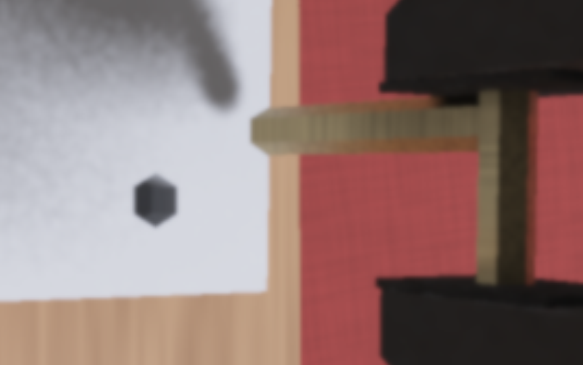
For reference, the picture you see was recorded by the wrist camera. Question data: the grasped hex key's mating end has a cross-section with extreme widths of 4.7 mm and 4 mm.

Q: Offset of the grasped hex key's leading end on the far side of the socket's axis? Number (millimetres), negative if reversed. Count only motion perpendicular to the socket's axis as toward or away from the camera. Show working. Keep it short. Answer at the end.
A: Tip at (266, 131), socket at (155, 200)
Gap along the axis ≈ 5.5 mm
Pushed straight in, it lands at (237, 132)
Its miss has a component of 82.1 px to the far side
Scale that way ≈ 8.78 px/mm
Offset = 82.1 / 8.78 = 9.4 mm
So: 9.4

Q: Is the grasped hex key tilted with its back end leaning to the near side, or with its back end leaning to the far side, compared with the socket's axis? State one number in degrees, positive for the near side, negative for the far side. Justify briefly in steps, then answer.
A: Tip at (266, 131)
30 mm back along its center line: (460, 123)
If it were straight, that would be at (460, 123)
The difference has a component of 0.6 px to the near side
At about 9.47 px/mm, that's 0.6 / 9.47 = 0.1 mm
Its back end leans asin(0.1 / 30) = 0° that way
So: 0

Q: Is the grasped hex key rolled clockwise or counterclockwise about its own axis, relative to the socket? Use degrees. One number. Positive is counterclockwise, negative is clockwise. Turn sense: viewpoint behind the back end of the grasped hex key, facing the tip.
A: 0
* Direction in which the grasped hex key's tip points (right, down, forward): [-0.58, -0.02, 0.81]
